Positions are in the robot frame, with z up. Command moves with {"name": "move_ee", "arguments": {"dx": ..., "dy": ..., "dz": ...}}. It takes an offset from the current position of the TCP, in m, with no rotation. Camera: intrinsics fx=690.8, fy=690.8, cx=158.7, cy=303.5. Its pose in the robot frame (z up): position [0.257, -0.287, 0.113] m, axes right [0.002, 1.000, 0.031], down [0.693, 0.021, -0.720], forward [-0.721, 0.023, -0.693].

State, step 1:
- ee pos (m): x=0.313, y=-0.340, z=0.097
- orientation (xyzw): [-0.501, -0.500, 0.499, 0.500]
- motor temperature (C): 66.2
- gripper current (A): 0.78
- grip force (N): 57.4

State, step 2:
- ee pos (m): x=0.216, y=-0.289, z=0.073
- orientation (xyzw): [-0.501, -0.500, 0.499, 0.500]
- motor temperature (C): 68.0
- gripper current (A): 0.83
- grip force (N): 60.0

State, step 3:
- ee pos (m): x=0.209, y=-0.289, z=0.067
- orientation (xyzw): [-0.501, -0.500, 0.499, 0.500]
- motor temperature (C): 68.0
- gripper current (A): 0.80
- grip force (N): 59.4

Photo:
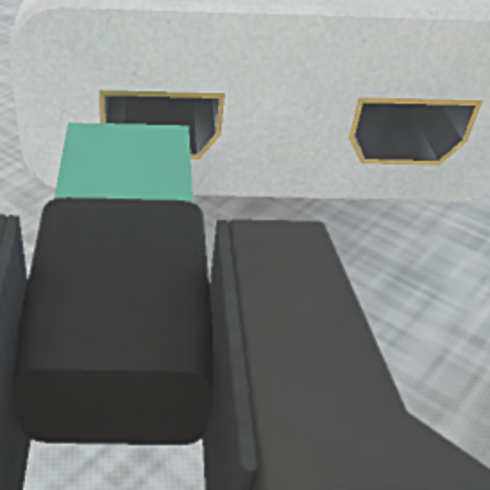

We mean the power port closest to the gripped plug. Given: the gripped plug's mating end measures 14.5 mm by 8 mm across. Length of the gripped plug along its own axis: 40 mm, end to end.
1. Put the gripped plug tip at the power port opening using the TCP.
{"name": "move_ee", "arguments": {"dx": -0.010, "dy": 0.004, "dz": -0.002}}

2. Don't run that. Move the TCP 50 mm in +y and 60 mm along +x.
{"name": "move_ee", "arguments": {"dx": 0.060, "dy": 0.050, "dz": 0.000}}
